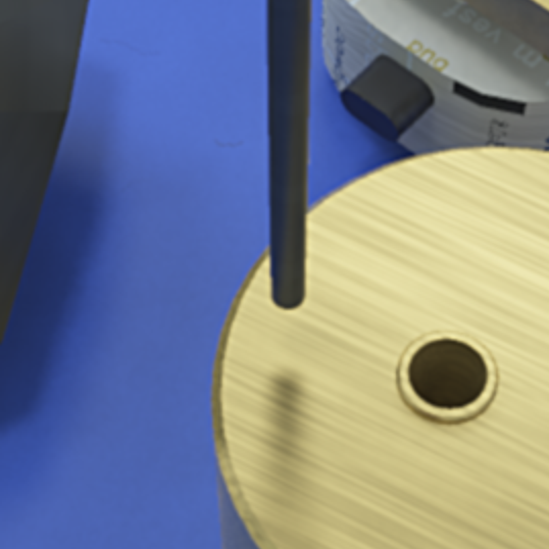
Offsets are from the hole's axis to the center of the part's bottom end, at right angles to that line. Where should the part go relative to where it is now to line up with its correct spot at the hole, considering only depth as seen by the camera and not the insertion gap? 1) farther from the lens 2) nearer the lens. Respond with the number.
2

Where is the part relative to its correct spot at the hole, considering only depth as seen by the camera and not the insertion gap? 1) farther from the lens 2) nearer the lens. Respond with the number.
1

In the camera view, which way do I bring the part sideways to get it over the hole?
To the right

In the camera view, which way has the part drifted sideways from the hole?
To the left

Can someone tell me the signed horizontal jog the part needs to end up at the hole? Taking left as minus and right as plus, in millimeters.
+21.0 mm
